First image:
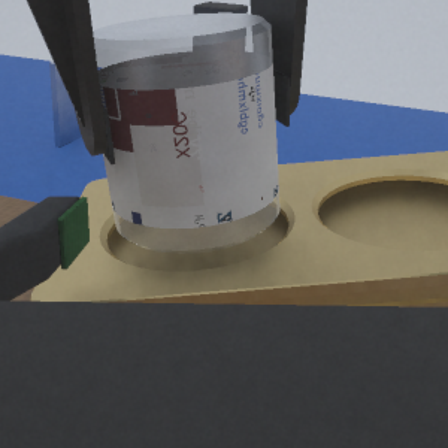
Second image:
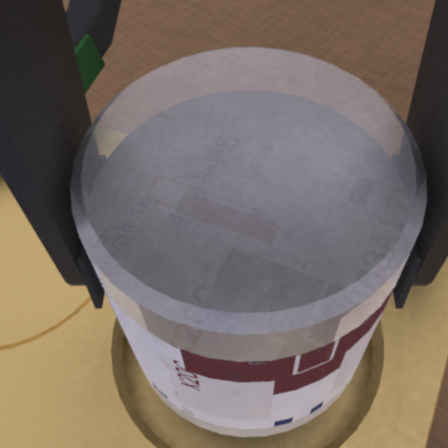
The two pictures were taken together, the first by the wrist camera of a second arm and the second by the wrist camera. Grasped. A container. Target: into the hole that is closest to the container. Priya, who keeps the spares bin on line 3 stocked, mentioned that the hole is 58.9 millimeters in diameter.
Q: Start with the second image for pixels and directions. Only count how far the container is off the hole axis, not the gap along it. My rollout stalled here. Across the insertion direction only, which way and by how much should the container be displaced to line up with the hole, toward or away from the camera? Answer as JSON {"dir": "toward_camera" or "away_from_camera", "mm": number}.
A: {"dir": "toward_camera", "mm": 2.2}
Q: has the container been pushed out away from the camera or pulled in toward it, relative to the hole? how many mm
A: pushed out away from the camera, 2.2 mm
